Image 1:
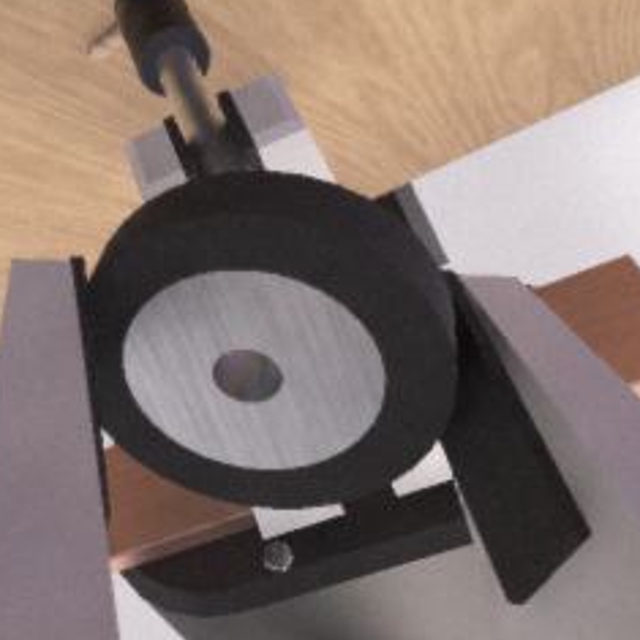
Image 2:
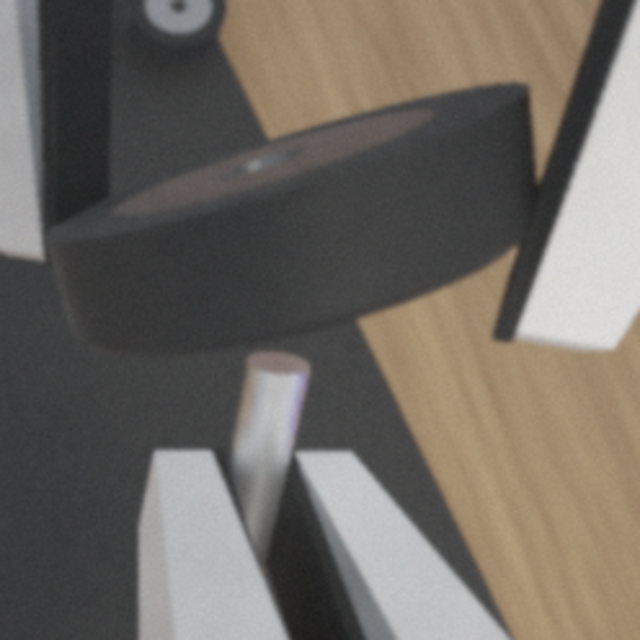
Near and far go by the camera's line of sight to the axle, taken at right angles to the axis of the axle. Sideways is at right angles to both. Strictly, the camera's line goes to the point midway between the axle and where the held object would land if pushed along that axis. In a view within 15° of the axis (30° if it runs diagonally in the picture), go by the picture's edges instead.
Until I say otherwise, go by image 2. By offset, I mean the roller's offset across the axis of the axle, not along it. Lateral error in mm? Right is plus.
-1 mm
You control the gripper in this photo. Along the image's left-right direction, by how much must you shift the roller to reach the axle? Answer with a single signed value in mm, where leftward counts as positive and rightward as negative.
-1 mm
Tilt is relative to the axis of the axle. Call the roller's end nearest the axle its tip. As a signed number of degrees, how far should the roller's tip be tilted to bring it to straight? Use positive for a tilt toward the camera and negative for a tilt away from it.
-2°
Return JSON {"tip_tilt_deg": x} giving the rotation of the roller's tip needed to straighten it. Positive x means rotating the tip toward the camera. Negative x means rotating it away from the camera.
{"tip_tilt_deg": -2}
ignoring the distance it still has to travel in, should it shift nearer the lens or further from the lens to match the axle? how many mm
further from the lens, 6 mm
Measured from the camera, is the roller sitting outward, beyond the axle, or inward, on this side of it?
Inward
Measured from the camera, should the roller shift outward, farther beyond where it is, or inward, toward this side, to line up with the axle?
Outward
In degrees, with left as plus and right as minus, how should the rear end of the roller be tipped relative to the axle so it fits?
-21°
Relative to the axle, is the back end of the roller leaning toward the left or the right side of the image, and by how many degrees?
Toward the left side, 21 degrees
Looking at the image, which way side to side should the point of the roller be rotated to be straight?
Left
